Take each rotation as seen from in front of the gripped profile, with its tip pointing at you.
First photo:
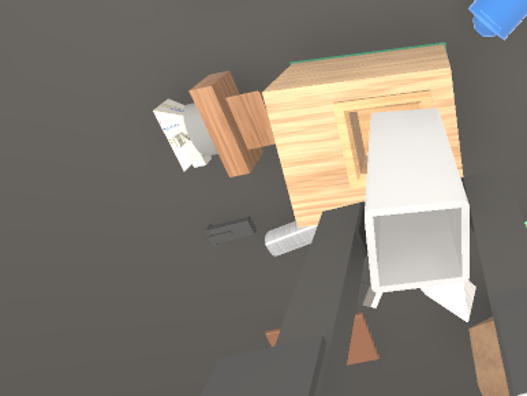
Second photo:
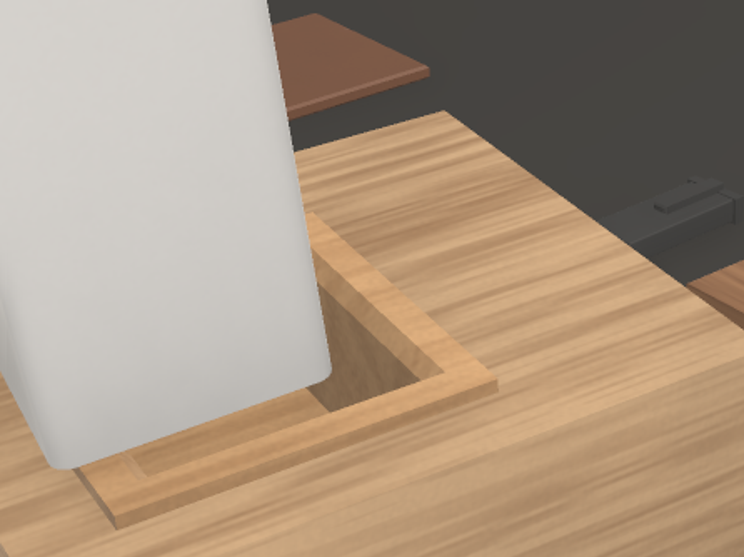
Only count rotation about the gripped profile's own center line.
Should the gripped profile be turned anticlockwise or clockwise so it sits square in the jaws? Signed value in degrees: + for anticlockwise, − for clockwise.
-12
